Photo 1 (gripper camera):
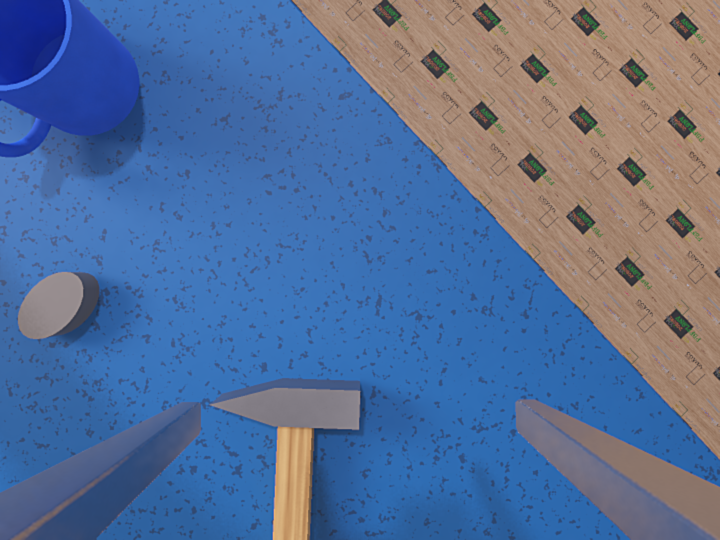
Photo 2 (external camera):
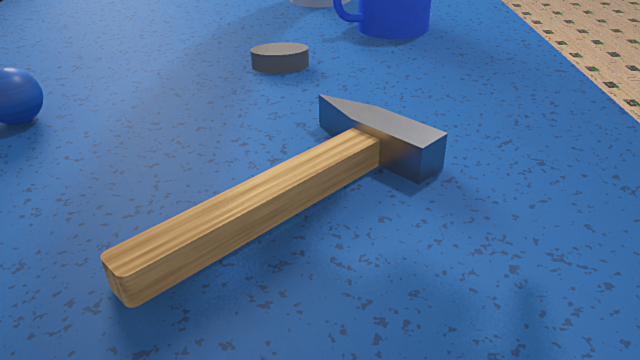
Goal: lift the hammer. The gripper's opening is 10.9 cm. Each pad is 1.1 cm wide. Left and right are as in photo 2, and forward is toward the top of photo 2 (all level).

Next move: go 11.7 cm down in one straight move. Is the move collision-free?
Yes
